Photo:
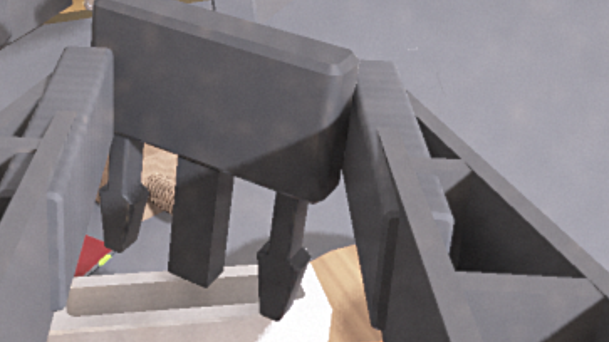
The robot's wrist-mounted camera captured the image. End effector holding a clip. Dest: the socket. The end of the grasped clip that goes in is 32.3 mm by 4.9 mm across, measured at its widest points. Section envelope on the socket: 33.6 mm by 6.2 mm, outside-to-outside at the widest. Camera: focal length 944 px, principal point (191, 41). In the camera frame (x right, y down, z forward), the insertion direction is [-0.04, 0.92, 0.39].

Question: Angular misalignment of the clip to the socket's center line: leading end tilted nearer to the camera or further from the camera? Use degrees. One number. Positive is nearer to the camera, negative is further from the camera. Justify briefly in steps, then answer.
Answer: Leading end at (195, 274)
30 mm back along its center line: (214, 85)
If it were straight, that would be at (205, 85)
The difference has a component of 0.8 px further from the camera
At about 3.28 px/mm, that's 0.8 / 3.28 = 0.2 mm
Its top leans asin(0.2 / 30) = 0° that way
Final answer: 0

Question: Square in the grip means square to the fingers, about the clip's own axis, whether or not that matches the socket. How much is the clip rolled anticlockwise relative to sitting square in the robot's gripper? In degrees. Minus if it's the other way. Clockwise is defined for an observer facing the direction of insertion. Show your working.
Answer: Across its leading end, its midline runs from (111, 238) to (286, 313)
Square in the fingers, that would run from (94, 263) to (296, 284)
So it's rolled about 27° clockwise
Final answer: -27

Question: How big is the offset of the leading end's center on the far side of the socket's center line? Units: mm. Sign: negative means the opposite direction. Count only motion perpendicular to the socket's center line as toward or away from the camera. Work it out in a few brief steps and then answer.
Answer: Leading end at (195, 274), socket at (186, 293)
Gap along the axis ≈ 0.6 mm
Pushed straight in, it lands at (195, 277)
Its miss has a component of 16.2 px further from the camera
Scale that way ≈ 4.42 px/mm
Offset = 16.2 / 4.42 = 3.7 mm
Final answer: +3.7

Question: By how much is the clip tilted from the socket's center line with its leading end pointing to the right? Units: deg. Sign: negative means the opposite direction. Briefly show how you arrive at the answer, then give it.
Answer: Leading end at (195, 274)
30 mm back along its center line: (214, 85)
If it were straight, that would be at (205, 85)
The difference has a component of 9.0 px to the right
At about 7.63 px/mm, that's 9.0 / 7.63 = 1.2 mm
Its top leans asin(1.2 / 30) = 2° that way, so its leading end points to the left
Final answer: -2

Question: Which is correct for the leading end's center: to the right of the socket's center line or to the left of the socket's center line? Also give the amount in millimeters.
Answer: right, 1.1 mm

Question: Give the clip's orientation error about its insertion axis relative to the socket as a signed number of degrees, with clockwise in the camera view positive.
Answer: 40°

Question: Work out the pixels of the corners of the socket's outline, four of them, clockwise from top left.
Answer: (64, 288), (296, 271), (308, 299), (66, 317)

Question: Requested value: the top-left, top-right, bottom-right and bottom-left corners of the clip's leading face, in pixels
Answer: (102, 246), (121, 231), (294, 304), (279, 323)

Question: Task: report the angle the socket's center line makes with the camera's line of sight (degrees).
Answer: 52°

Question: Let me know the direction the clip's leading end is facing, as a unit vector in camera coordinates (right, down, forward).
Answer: [-0.08, 0.92, 0.38]

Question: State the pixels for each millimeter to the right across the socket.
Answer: 7.1
